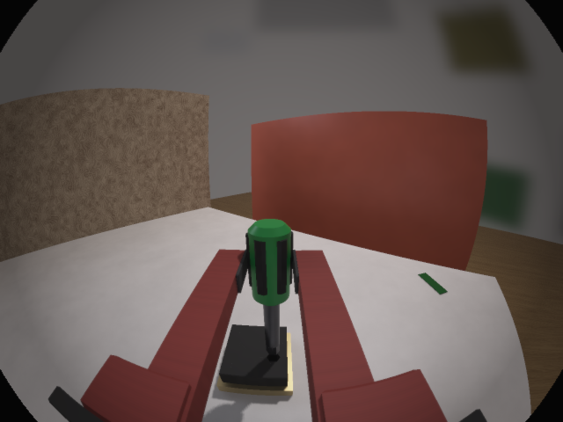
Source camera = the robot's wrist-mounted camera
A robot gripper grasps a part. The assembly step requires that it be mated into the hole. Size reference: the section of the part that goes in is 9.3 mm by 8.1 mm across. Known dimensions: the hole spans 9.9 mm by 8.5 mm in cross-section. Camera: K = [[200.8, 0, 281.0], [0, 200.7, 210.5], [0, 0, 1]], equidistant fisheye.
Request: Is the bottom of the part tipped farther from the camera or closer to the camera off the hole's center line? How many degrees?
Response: 0°
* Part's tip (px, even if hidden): (273, 350)
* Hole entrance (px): (273, 357)
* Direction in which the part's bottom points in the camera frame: [0.00, 0.97, 0.25]
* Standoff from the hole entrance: 8.5 mm
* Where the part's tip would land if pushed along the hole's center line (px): (273, 357)
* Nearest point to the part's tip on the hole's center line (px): (273, 350)
